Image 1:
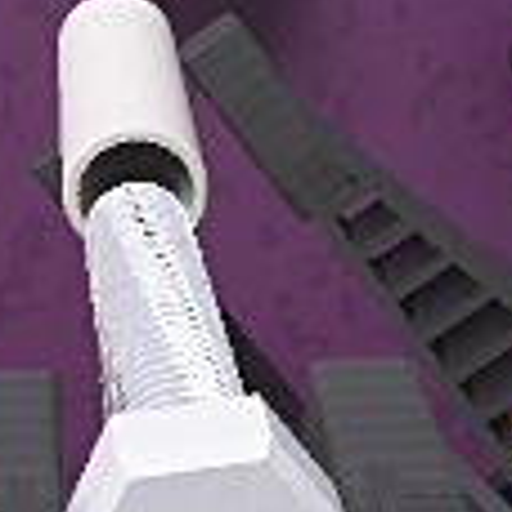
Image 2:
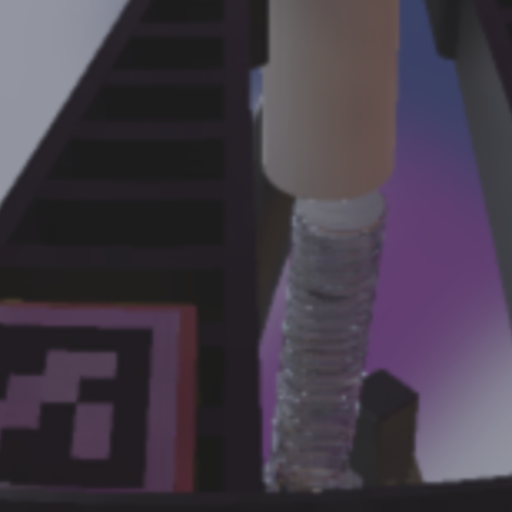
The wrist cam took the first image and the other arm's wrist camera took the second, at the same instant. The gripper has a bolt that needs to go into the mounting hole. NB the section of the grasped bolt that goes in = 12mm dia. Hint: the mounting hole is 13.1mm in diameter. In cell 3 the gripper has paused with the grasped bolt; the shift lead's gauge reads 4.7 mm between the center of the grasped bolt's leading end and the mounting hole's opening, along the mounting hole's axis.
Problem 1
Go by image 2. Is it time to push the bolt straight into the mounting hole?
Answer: No. Swing the bolt's back end 4 deg to the right and 3 deg nearer to the camera, pivoting on its leading end. Move the bolt 1.7 mm to the left and 1.8 mm further from the camera. Then guide it straight in.
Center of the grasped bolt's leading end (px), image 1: (137, 231)
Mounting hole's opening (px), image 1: (136, 194)
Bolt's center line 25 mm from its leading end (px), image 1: (155, 314)
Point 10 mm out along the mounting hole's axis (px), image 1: (141, 230)
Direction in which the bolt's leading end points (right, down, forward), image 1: [-0.06, -0.21, 0.98]
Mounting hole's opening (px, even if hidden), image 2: (328, 165)
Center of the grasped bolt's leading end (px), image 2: (341, 202)
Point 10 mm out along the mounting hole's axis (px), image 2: (328, 225)
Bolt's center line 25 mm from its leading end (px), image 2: (325, 333)
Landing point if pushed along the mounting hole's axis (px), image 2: (342, 173)
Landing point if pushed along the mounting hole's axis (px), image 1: (135, 214)

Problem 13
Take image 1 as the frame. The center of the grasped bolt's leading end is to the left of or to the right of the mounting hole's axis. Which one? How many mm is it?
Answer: 0.4 mm left
